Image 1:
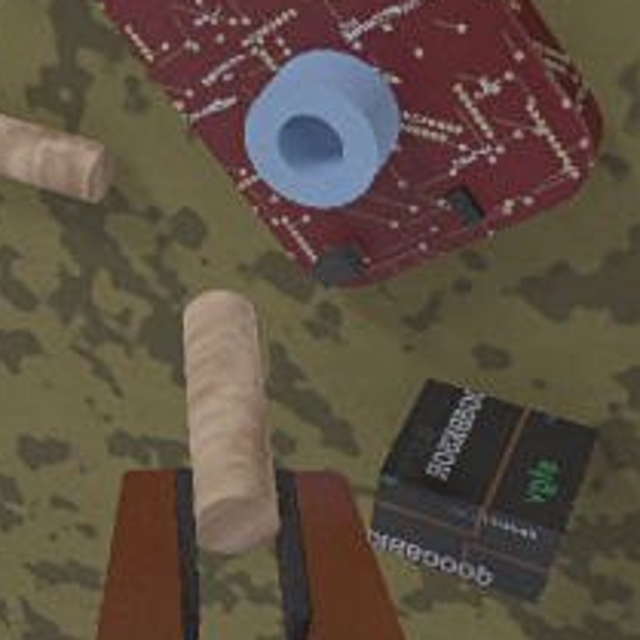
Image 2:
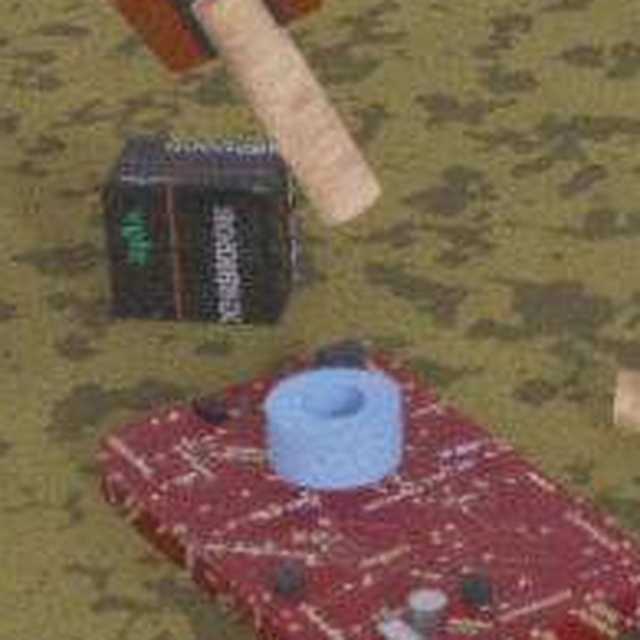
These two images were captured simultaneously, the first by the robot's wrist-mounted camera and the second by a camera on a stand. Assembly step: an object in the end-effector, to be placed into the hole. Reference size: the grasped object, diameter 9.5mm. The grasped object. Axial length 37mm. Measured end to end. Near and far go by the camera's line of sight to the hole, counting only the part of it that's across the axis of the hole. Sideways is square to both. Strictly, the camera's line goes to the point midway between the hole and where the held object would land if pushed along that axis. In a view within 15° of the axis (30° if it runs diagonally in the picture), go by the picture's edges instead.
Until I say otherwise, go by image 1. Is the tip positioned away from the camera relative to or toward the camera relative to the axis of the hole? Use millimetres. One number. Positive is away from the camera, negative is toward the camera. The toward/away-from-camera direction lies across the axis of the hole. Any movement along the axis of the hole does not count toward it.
11
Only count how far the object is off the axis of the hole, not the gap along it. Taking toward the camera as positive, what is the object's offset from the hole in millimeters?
-11 mm
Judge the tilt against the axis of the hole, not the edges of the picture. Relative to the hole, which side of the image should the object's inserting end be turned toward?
Right
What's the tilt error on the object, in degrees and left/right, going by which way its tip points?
24° left
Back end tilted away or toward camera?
toward
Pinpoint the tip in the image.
(218, 318)
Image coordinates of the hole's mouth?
(309, 146)
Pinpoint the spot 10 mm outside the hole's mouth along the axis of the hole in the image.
(281, 184)
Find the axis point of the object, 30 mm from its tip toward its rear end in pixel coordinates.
(233, 482)
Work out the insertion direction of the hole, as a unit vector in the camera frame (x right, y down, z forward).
[0.47, -0.63, 0.61]
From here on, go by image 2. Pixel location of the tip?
(351, 204)
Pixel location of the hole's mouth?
(333, 401)
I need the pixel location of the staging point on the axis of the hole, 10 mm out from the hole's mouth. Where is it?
(329, 340)
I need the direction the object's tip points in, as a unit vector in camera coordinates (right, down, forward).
[0.52, 0.76, 0.40]
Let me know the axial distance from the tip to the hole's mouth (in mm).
26 mm
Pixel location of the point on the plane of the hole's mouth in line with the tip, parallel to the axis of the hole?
(359, 362)
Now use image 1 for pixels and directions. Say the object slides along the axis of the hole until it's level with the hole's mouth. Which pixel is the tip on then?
(292, 213)
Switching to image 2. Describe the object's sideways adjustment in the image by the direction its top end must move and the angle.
Right, 27°
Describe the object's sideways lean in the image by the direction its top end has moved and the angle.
Left, 27°
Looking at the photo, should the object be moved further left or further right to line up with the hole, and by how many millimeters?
Further left, 4 mm
